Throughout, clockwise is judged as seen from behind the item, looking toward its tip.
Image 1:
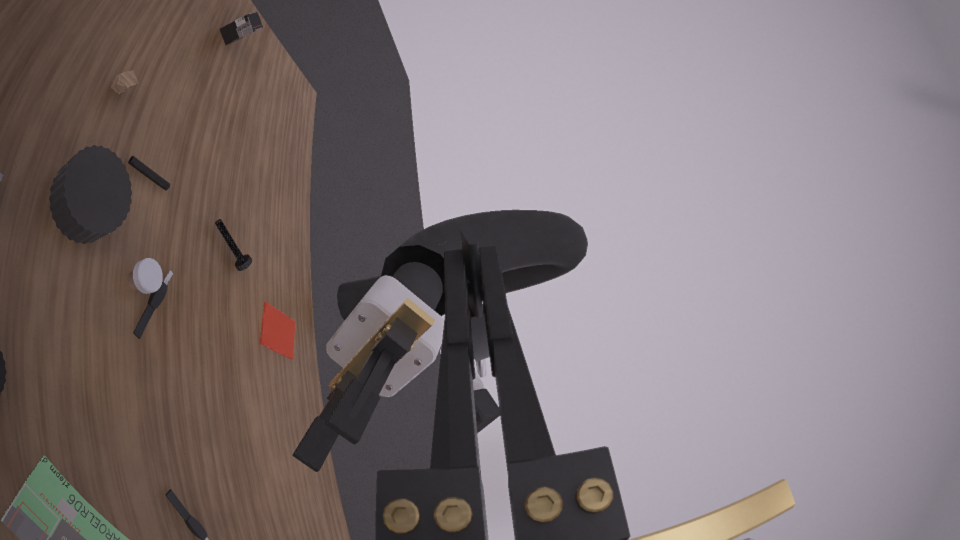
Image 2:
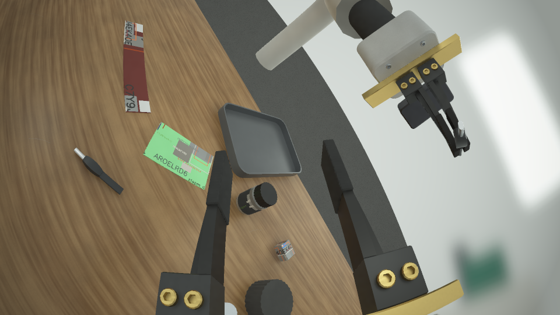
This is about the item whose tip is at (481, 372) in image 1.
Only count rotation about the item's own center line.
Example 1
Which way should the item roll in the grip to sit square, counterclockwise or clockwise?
Clockwise
